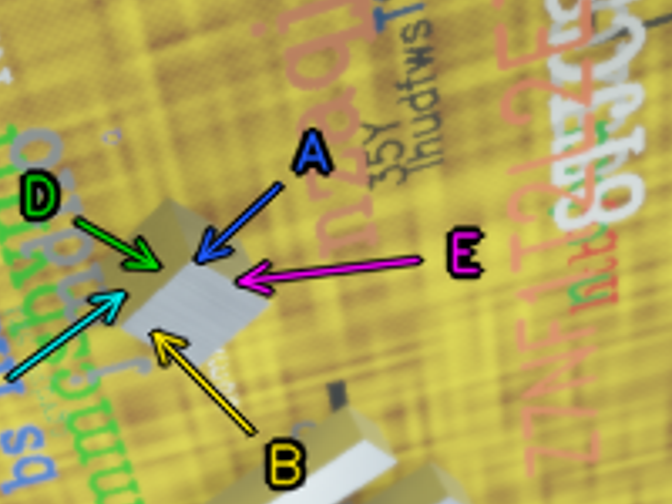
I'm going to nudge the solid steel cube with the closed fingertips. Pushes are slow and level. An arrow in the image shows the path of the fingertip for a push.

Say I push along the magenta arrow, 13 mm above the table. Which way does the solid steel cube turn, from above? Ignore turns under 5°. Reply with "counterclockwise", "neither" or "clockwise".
neither
